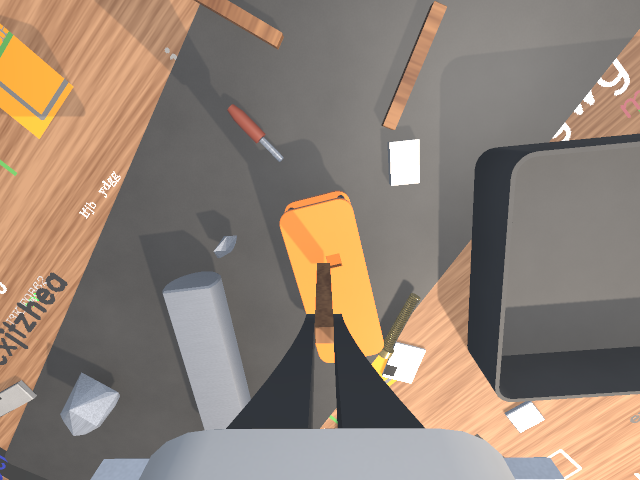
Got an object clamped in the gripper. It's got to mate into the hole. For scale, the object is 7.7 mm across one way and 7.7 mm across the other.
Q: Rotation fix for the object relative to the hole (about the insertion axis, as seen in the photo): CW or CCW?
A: CCW

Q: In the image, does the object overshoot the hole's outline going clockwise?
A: Yes.

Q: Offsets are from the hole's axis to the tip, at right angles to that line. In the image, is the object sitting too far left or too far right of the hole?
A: Left

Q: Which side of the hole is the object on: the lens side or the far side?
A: the far side

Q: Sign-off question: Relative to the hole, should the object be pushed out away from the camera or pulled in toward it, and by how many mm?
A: In toward the camera, 2.9 mm

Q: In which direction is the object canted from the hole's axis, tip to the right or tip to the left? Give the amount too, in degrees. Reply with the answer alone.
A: 1° left

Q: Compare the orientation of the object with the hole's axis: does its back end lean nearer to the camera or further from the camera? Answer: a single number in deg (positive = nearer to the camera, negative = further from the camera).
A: -1
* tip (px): [323, 268]
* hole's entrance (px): [333, 261]
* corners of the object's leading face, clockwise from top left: [317, 262], [330, 262], [330, 274], [317, 274]
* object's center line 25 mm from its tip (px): [323, 287]
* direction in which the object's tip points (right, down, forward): [0.01, -0.32, 0.95]
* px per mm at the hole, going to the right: 1.7
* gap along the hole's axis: 4.7 mm
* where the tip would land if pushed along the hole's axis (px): [323, 265]
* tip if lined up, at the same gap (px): [333, 264]
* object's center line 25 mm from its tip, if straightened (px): [323, 287]
